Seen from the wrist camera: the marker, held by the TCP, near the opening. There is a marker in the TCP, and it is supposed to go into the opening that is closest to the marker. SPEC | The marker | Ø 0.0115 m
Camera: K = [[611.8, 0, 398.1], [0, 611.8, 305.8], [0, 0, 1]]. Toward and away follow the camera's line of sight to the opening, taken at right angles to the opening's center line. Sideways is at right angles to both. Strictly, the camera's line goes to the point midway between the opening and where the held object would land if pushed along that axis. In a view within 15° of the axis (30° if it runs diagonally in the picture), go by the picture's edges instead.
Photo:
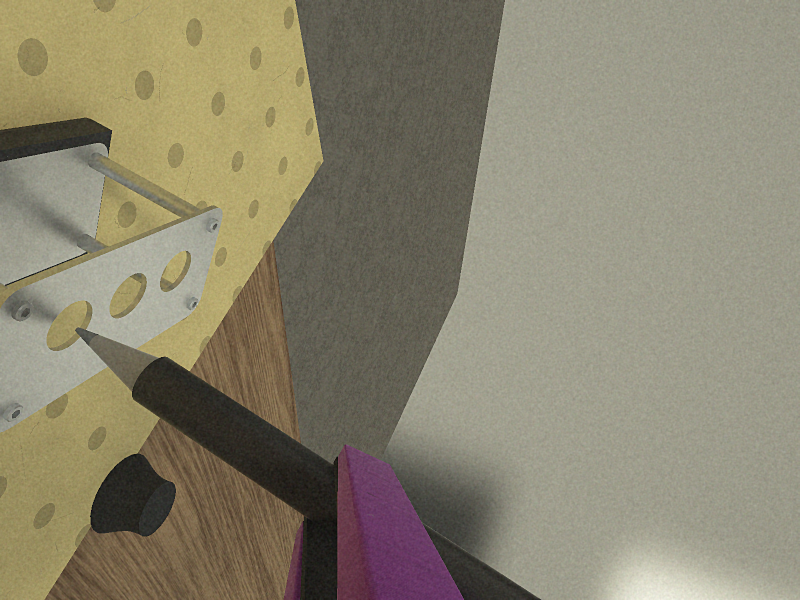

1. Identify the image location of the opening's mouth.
(70, 325)

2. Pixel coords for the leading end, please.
(77, 329)

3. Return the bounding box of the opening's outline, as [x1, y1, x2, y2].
[46, 300, 92, 350]

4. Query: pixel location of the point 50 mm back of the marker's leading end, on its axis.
(251, 444)

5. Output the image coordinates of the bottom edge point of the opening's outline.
(51, 350)

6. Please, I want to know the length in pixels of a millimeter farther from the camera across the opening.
2.4

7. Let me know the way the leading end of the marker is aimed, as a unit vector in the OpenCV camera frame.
[-0.85, -0.48, 0.22]

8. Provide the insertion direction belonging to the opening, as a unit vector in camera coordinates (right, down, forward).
[-0.87, -0.48, 0.12]

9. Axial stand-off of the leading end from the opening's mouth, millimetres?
2 mm

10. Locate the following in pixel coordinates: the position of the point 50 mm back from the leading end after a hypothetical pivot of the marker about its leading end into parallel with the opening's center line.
(261, 439)

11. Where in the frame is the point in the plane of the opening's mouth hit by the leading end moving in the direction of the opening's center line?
(70, 325)

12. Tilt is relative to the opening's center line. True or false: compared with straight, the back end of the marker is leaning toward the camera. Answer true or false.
true

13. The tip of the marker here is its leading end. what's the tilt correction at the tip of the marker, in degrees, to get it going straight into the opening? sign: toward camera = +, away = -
+5°

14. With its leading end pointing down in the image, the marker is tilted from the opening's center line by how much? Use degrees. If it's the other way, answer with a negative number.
-2

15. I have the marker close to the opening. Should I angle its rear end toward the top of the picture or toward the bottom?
Top

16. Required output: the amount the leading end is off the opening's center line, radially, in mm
0 mm
